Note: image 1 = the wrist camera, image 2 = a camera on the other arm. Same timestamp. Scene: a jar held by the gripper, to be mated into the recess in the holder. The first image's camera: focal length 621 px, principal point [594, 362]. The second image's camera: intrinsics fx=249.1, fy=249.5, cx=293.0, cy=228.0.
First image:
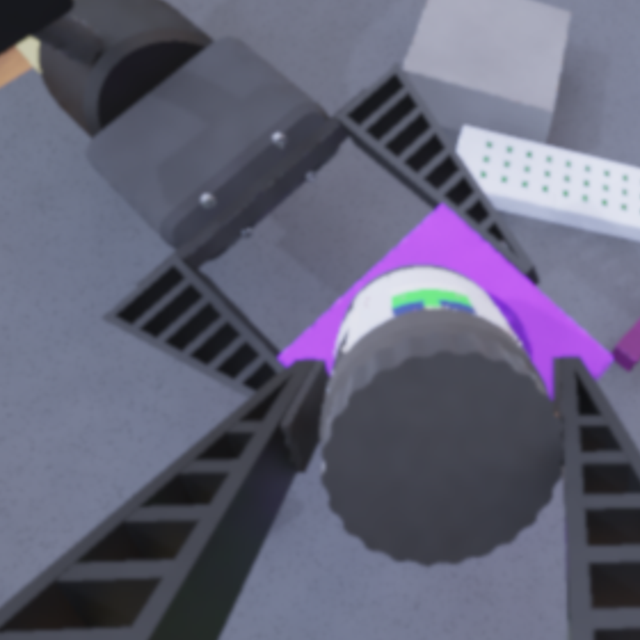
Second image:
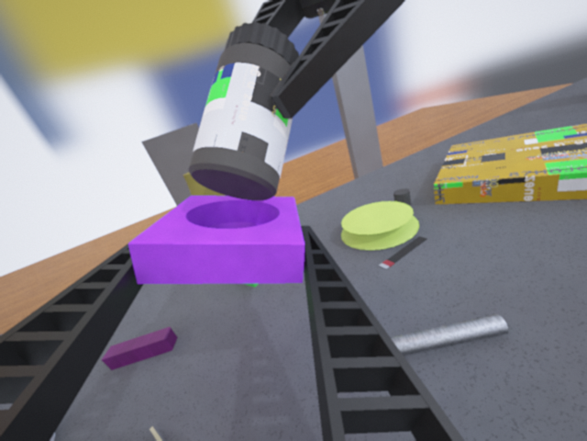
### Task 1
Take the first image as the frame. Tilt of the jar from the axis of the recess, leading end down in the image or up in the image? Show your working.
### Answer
Leading end at [423, 339]
50 mm back along its center line: [437, 403]
If it were straight, that would be at [375, 286]
The difference has a component of 108.3 px down in the image
At about 4.46 px/mm, that's 108.3 / 4.46 = 24.3 mm
Its rear end leans asin(24.3 / 50) = 29° that way, so its leading end points up in the image
=> Up

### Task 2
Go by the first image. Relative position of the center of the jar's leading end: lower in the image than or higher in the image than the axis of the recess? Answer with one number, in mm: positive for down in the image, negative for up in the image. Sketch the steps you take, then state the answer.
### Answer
Leading end at [423, 339], recess at [451, 361]
Gap along the axis ≈ 15.8 mm
Pushed straight in, it lands at [433, 350]
Its miss has a component of 11.2 px up in the image
Scale that way ≈ 3.07 px/mm
Offset = 11.2 / 3.07 = 3.6 mm
=> -3.6

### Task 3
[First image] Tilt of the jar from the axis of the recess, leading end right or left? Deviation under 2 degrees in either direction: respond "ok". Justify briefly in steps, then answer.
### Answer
Leading end at [423, 339]
50 mm back along its center line: [437, 403]
If it were straight, that would be at [375, 286]
The difference has a component of 59.1 px right
At about 4.64 px/mm, that's 59.1 / 4.64 = 12.7 mm
Its rear end leans asin(12.7 / 50) = 15° that way, so its leading end points left
=> Left
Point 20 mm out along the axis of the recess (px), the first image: [440, 348]
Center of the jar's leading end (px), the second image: [233, 187]
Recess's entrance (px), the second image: [234, 212]
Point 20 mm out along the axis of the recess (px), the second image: [232, 176]
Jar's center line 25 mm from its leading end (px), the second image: [243, 143]
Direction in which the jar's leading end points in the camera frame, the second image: [-0.18, 0.97, -0.18]
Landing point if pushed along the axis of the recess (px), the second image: [234, 216]

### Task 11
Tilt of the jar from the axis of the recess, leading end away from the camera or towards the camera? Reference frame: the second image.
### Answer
Towards

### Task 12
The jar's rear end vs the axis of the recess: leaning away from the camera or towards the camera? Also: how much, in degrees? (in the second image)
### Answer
30 degrees away

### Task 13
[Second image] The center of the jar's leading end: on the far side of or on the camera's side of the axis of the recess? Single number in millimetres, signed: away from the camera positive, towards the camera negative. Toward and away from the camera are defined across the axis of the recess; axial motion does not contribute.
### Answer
-6.9
